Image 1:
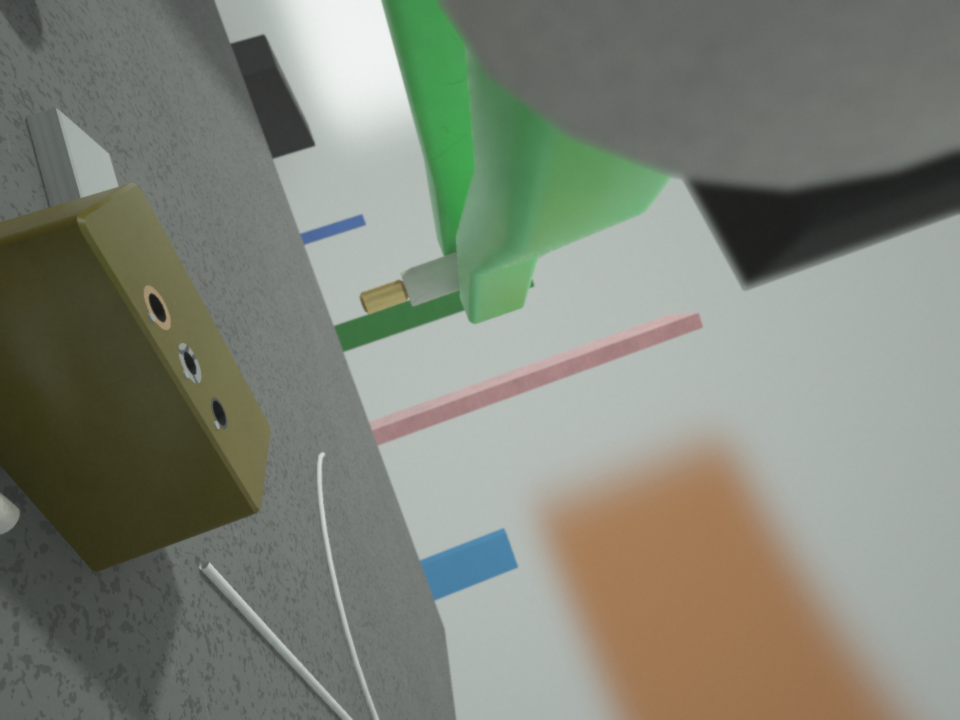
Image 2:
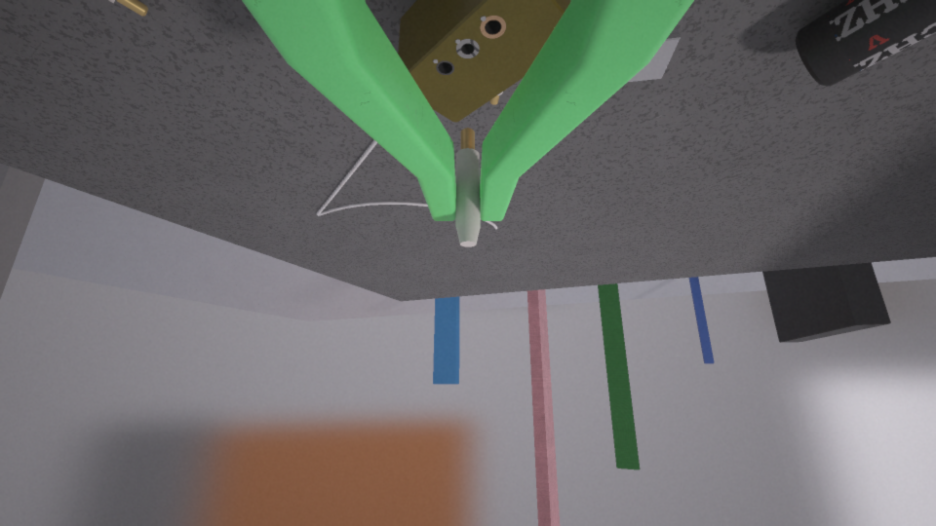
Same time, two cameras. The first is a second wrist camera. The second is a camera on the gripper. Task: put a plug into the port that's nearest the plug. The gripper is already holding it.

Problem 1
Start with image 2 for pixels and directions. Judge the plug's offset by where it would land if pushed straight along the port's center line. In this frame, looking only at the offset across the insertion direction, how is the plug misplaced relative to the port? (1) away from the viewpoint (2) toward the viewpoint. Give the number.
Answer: 2

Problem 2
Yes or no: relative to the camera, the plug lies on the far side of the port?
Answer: No
